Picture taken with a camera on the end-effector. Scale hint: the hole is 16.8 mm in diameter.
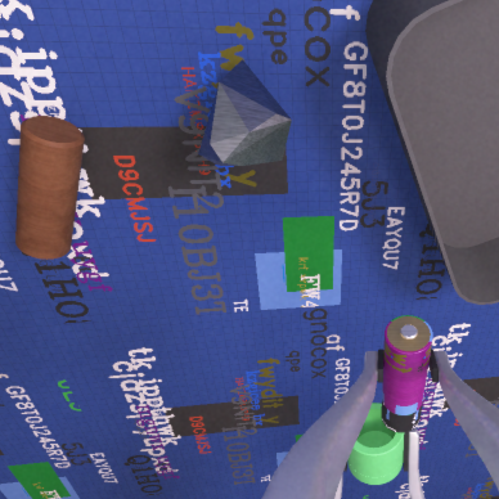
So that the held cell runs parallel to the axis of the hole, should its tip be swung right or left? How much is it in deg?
right, 2°

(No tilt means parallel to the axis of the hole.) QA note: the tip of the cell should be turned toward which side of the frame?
Right

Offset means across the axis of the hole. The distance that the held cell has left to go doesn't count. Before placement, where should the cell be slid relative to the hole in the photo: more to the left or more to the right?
It should be slid more to the left.

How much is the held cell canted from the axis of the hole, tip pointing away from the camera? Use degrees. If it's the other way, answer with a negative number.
4
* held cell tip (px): (400, 415)
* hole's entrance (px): (374, 427)
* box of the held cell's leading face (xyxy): [381, 398, 420, 433]
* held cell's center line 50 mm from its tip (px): (408, 333)
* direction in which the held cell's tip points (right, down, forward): [-0.01, 0.64, 0.77]
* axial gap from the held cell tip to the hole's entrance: 7.8 mm
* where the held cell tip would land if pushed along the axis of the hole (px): (400, 426)
